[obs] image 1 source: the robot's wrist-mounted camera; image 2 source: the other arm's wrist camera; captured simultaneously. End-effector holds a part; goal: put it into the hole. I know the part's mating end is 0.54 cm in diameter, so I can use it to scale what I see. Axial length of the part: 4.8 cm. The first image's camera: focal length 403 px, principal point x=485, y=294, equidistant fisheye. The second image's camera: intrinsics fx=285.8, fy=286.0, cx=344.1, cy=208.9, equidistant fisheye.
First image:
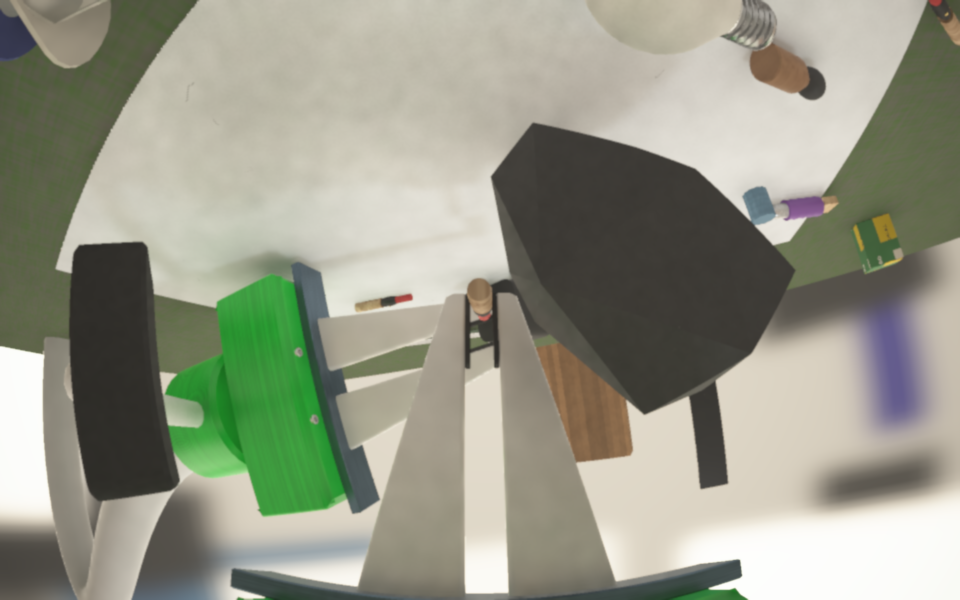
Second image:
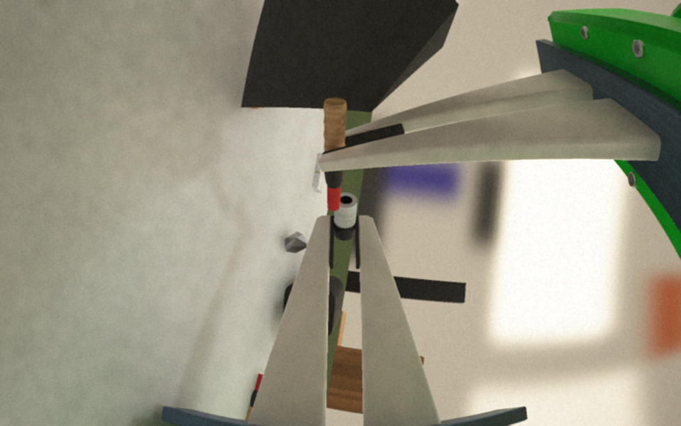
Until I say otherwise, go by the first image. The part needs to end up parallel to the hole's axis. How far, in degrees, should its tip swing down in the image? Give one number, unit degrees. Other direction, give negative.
0
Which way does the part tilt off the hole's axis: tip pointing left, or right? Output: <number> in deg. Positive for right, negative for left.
0
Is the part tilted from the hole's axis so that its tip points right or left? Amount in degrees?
0°
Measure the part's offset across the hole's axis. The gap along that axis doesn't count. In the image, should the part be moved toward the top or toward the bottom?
Bottom
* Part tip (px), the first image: x=483, y=314
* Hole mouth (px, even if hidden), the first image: x=504, y=321
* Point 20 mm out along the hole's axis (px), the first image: x=505, y=314
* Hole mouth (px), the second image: x=346, y=199
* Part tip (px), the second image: x=333, y=207
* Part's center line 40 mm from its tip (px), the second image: x=334, y=121
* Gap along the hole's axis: 2.4 mm
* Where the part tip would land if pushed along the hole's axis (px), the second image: x=333, y=211
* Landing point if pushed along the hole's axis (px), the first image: x=484, y=315
